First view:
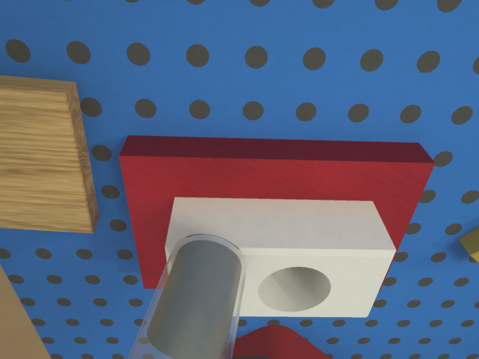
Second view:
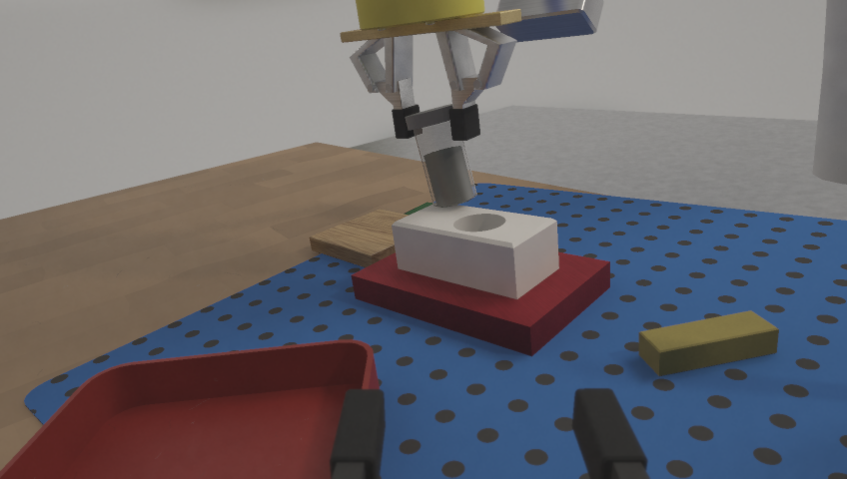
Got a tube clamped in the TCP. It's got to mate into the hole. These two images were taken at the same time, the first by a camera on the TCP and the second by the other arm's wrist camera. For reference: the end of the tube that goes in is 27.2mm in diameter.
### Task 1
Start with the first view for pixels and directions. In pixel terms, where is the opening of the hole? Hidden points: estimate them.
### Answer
(294, 290)
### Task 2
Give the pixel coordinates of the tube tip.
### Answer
(210, 259)
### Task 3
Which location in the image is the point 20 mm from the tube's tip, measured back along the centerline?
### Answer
(195, 309)
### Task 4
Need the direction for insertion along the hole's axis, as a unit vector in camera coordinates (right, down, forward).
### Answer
[-0.02, -0.60, 0.80]
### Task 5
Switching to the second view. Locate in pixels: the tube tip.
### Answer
(455, 200)
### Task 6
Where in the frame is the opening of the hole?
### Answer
(479, 222)
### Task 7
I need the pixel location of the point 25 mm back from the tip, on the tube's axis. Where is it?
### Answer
(445, 160)
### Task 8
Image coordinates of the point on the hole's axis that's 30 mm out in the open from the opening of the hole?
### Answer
(474, 168)
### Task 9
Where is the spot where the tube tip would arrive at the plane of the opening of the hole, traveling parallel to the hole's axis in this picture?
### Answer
(455, 204)
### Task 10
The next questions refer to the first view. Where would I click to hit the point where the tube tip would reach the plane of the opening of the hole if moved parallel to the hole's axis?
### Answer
(210, 254)
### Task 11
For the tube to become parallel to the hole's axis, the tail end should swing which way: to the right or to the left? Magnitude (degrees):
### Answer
10 deg right
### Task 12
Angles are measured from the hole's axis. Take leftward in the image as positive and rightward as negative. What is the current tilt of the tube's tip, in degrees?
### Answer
-10°
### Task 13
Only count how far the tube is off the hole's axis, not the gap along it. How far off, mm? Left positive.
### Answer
30 mm
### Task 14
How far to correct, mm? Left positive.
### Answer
-30 mm
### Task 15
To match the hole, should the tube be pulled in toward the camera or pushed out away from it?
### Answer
Pushed out
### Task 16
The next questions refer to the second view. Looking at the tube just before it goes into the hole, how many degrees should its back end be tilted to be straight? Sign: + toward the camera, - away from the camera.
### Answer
+6°
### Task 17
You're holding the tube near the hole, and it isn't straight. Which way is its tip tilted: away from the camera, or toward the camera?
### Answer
toward
